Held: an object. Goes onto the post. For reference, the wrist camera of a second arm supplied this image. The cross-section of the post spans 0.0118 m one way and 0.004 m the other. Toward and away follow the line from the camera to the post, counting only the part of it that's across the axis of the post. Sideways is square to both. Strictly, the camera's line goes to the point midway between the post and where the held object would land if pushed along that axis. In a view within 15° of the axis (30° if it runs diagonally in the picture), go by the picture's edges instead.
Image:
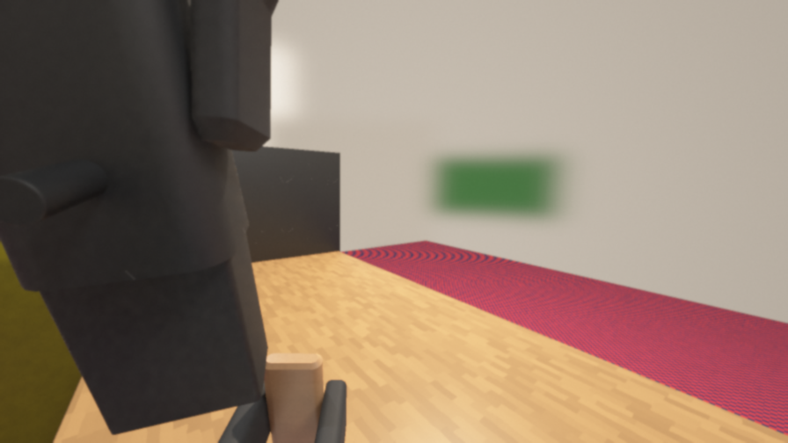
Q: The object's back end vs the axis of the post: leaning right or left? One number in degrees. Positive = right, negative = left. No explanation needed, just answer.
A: -3
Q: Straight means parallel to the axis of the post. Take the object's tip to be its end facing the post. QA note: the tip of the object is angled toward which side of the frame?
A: Right
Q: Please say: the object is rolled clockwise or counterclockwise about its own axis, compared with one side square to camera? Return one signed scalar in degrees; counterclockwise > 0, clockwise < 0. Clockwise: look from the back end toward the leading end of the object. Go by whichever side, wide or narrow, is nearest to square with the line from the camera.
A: -26
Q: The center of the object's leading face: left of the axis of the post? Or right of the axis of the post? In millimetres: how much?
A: Left, 14.9 mm
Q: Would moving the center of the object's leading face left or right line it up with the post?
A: Right
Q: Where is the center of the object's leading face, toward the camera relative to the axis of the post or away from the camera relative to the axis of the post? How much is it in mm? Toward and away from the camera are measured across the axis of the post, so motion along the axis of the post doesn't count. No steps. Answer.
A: Toward, 2.8 mm
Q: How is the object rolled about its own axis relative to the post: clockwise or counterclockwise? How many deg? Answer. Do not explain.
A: Counterclockwise, 13°
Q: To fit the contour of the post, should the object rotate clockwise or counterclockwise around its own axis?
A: Clockwise
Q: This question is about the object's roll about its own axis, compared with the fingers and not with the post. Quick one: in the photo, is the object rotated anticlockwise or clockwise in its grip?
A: It's rotated anticlockwise in its grip.
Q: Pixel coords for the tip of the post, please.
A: (292, 358)
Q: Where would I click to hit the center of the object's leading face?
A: (201, 384)
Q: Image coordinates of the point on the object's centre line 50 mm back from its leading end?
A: (88, 26)
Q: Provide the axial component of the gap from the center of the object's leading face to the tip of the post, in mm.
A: 3.7 mm
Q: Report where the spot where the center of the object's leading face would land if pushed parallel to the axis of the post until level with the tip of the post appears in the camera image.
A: (205, 400)
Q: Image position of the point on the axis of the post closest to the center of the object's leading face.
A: (291, 343)
